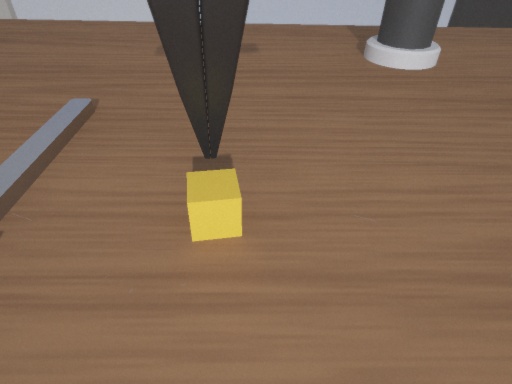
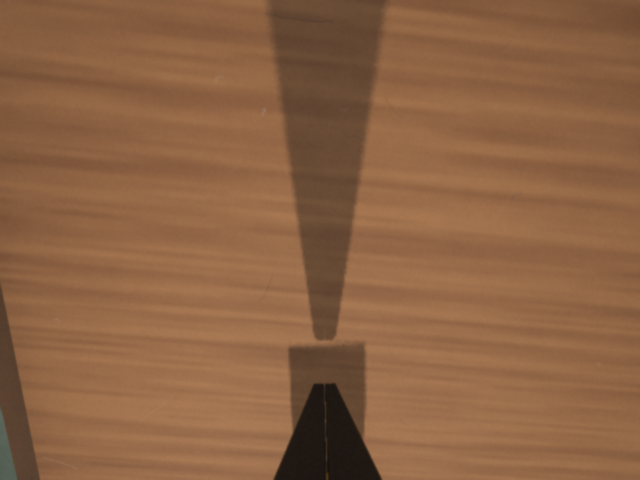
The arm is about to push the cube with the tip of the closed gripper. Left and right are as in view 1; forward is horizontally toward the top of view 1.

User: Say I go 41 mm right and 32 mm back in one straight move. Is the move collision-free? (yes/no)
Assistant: yes
